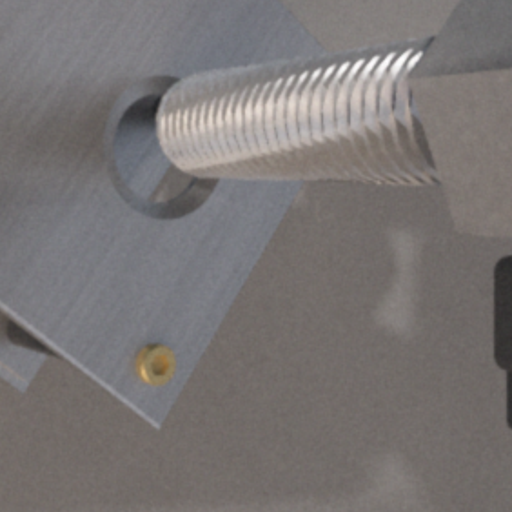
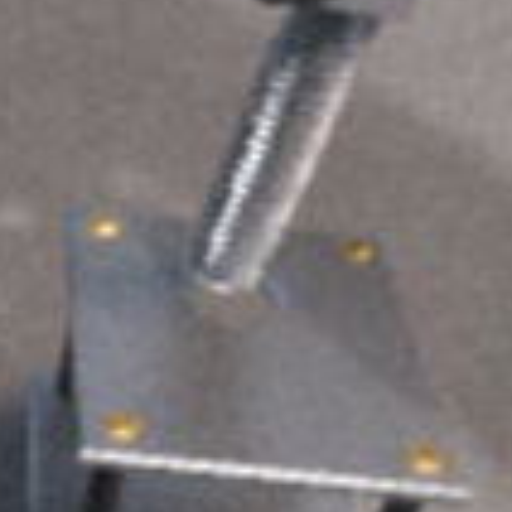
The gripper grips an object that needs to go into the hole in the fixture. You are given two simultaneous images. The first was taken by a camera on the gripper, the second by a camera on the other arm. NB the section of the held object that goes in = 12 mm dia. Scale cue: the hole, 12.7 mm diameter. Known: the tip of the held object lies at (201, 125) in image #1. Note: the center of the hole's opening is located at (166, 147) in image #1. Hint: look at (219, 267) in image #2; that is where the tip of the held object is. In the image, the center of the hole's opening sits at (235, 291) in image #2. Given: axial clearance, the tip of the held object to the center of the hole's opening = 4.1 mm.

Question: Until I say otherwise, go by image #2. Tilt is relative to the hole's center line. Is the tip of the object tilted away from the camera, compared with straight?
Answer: Yes
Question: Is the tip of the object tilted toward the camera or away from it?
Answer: away
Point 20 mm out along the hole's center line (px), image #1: (274, 139)
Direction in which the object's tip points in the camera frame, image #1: [-0.38, 0.00, 0.92]
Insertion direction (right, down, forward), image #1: [-0.50, 0.03, 0.86]
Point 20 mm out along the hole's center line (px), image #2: (265, 183)
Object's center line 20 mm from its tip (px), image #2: (266, 164)
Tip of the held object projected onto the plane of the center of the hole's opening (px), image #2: (213, 288)
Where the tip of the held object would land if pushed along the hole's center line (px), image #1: (181, 127)
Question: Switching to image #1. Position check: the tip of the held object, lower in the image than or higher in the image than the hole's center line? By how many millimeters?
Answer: 2.2 mm higher
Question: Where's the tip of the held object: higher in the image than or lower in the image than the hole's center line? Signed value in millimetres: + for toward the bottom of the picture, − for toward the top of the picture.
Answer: -2.2
